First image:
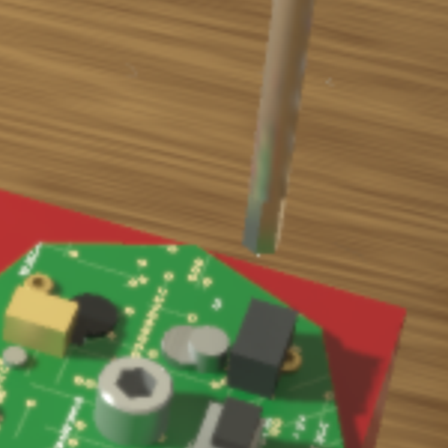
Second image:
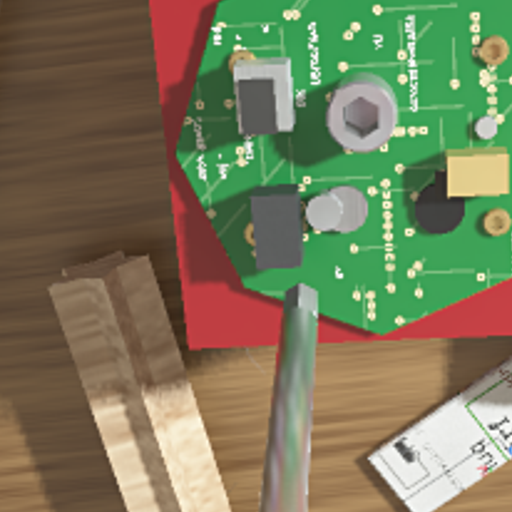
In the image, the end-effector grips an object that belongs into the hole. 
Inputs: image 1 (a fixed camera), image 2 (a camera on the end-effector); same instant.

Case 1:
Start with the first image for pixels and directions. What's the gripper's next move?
Tilt the object's back end 4° nearer to the camera, pivoting on its tip. Roll it 2° anticlockwise, as seen from its back end. Move the object 13.5 mm to the left and 21.6 mm nearer to the camera. Then guide it straight in.
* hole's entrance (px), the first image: [136, 382]
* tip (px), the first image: [260, 244]
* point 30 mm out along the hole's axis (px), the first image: [158, 226]
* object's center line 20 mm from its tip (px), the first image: [276, 132]
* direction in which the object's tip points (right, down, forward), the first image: [-0.01, 0.79, 0.61]
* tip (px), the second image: [301, 298]
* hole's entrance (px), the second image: [361, 117]
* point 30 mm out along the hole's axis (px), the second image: [352, 164]
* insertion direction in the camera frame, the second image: [0.04, -0.46, 0.89]
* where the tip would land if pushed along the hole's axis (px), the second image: [304, 283]
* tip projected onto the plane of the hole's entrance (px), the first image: [253, 283]
